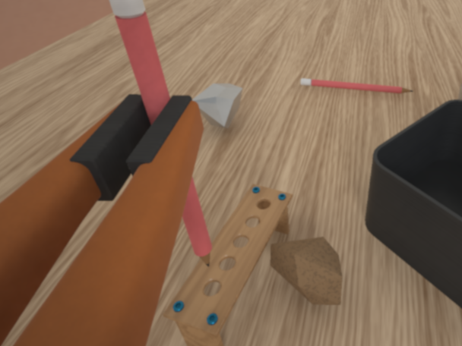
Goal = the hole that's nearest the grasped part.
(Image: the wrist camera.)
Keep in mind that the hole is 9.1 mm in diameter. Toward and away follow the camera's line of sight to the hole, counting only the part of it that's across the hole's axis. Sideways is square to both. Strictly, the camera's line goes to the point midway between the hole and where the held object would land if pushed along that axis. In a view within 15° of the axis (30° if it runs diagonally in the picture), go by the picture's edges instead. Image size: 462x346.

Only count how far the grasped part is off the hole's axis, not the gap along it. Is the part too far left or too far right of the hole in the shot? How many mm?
Right, 1.4 mm

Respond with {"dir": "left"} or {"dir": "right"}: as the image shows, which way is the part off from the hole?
{"dir": "right"}

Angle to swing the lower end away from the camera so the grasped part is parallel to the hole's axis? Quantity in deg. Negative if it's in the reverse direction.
0.0

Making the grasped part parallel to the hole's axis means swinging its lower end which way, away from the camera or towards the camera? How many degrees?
0.0°
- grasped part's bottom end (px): (208, 265)
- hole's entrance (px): (211, 287)
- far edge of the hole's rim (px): (209, 280)
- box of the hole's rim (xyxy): [203, 279, 220, 295]
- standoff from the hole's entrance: 20.2 mm
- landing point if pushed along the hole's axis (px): (215, 287)
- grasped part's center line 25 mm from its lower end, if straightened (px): (198, 234)
